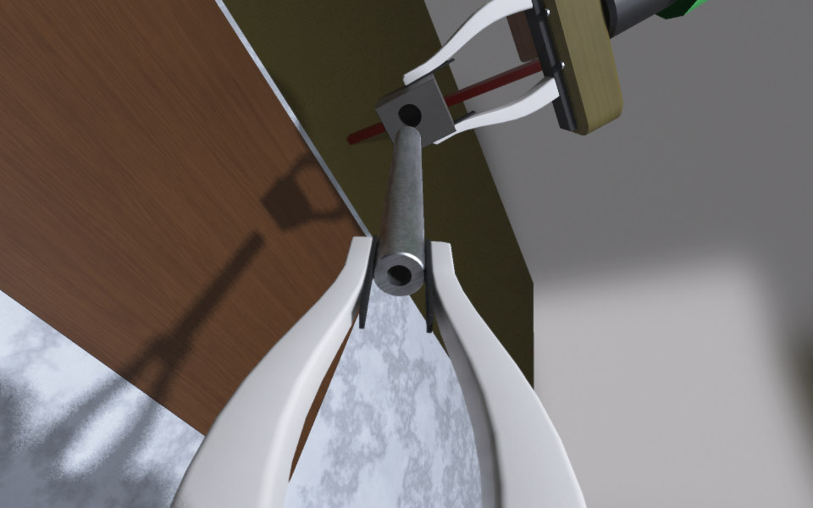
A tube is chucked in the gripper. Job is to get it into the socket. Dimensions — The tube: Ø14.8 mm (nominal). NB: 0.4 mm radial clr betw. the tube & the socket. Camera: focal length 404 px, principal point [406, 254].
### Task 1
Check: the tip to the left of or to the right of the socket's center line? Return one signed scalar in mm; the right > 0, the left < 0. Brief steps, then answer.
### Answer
Tip at [408, 139], socket at [409, 116]
Gap along the axis ≈ 39.2 mm
Pushed straight in, it lands at [409, 123]
Its miss has a component of 0.5 px to the left
Scale that way ≈ 1.53 px/mm
Offset = 0.5 / 1.53 = 0.3 mm
Answer: -0.3
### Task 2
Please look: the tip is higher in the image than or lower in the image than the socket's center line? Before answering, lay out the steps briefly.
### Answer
Tip at [408, 139], socket at [409, 116]
Gap along the axis ≈ 39.2 mm
Pushed straight in, it lands at [409, 123]
Its miss has a component of 6.7 px toward the bottom of the picture
Scale that way ≈ 1.57 px/mm
Offset = 6.7 / 1.57 = 4.3 mm
Answer: Lower
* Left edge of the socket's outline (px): [397, 116]
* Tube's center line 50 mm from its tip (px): [406, 168]
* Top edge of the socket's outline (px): [409, 104]
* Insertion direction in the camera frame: [0.02, -0.51, 0.86]
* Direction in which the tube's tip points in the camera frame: [0.02, -0.51, 0.86]
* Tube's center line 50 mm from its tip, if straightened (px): [406, 168]
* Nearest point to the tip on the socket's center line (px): [408, 131]
